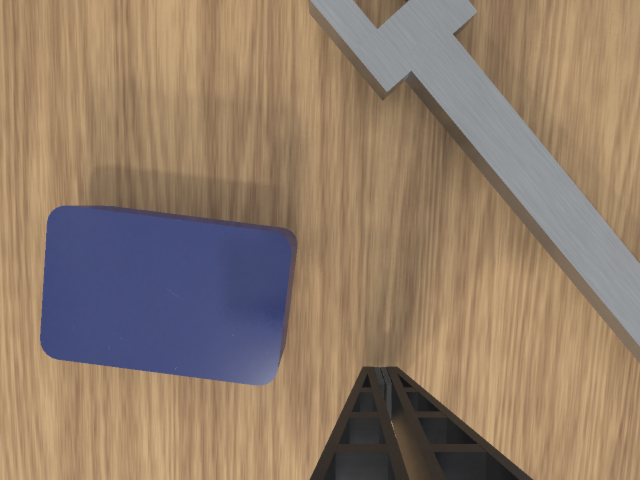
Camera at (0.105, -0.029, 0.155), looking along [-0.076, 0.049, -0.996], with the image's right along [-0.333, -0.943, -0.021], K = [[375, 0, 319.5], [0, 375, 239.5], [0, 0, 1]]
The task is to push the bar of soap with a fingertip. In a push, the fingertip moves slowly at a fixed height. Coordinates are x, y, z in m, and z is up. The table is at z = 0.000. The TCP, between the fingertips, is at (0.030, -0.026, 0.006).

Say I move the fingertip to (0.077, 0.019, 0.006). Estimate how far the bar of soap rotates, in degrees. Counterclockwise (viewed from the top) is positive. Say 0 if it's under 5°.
0
